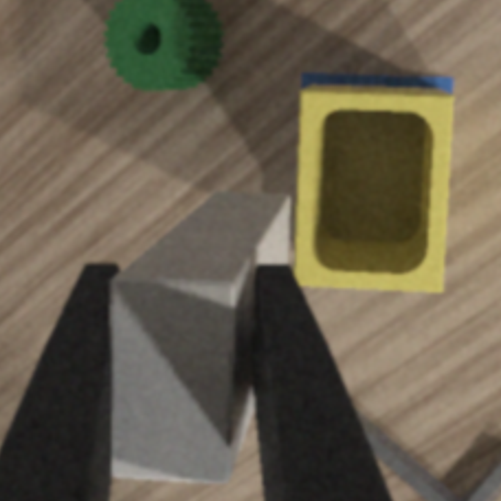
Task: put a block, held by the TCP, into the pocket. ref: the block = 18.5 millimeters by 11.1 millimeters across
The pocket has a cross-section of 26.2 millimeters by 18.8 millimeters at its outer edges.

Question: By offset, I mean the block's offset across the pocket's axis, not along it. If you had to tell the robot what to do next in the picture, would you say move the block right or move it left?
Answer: I'd say move it right.

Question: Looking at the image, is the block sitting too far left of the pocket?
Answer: Yes

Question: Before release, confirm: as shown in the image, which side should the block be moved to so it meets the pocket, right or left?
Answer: Right

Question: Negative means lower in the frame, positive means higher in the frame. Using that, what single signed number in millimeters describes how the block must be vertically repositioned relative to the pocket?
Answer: +7 mm

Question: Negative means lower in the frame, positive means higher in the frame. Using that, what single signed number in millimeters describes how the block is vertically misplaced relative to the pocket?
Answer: -7 mm

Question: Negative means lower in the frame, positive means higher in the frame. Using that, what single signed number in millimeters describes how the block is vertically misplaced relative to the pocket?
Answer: -7 mm
